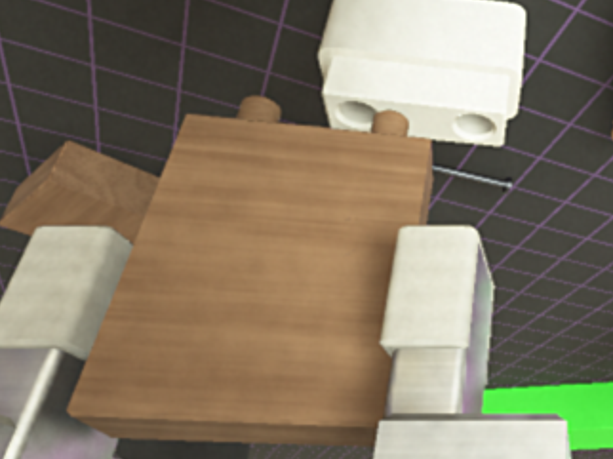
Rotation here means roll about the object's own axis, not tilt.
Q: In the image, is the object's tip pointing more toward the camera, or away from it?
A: Away
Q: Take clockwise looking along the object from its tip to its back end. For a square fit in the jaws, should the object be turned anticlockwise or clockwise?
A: Clockwise
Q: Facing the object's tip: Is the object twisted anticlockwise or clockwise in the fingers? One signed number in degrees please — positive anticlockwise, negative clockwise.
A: +10
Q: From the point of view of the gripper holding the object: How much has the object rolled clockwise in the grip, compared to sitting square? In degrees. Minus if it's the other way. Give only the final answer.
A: +10
